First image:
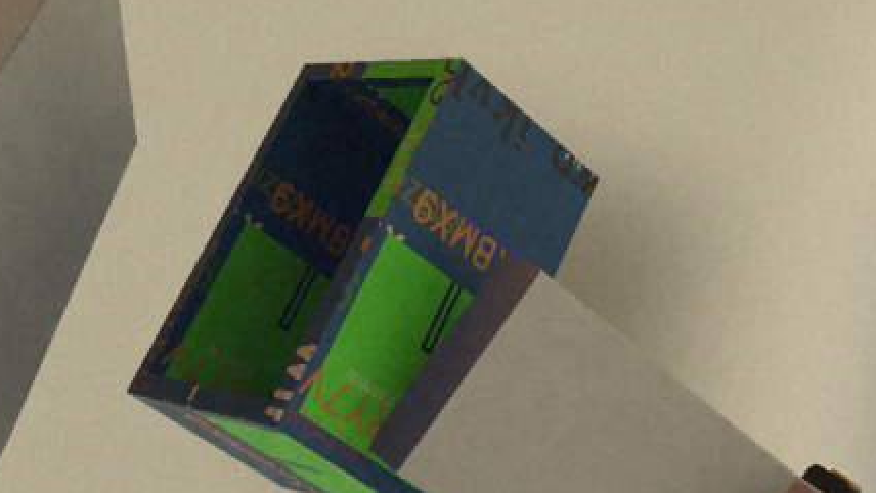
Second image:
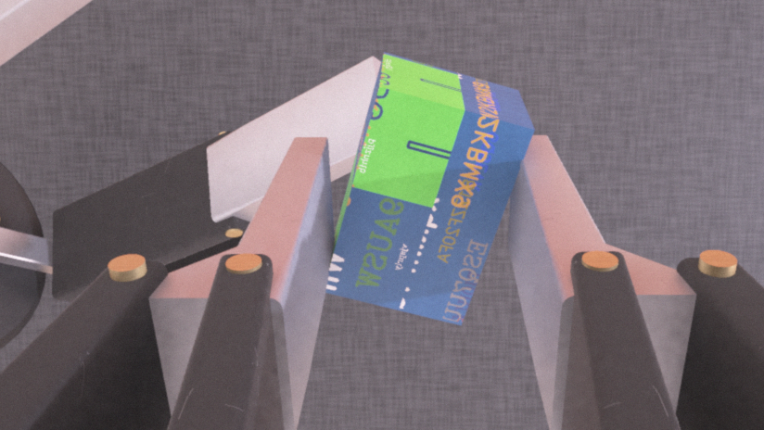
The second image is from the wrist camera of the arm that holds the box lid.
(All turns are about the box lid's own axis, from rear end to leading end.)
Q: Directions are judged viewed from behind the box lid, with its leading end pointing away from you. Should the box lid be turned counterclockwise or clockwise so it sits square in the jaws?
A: Counterclockwise
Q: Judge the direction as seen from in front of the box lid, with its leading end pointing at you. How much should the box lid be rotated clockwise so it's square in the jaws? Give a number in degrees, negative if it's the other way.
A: +17
